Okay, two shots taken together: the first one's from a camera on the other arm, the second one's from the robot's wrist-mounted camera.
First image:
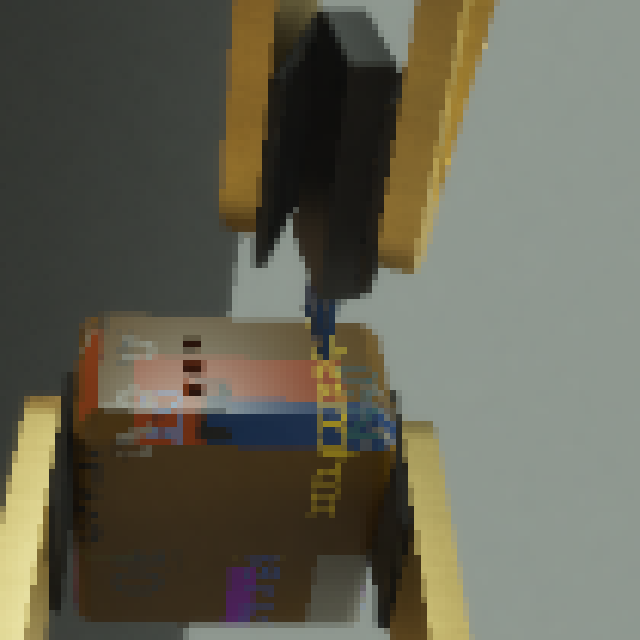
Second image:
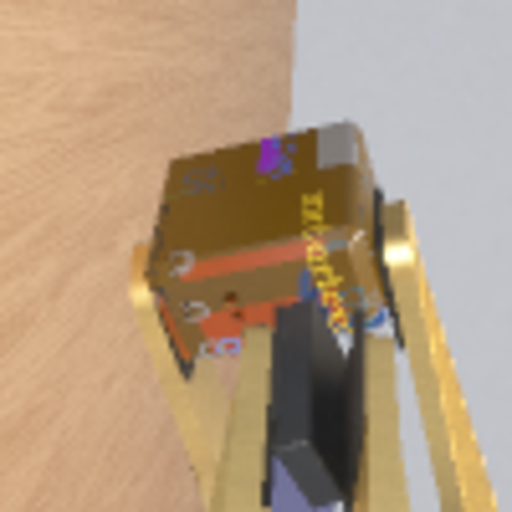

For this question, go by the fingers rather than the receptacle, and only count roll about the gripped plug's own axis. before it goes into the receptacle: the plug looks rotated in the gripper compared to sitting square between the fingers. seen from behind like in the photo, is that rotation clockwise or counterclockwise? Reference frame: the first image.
counterclockwise
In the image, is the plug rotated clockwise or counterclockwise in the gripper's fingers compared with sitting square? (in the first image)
counterclockwise
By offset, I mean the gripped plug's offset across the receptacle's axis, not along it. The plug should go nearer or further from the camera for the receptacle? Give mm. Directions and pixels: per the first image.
Nearer, 5.1 mm.
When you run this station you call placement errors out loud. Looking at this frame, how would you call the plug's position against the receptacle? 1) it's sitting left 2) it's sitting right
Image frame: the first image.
2
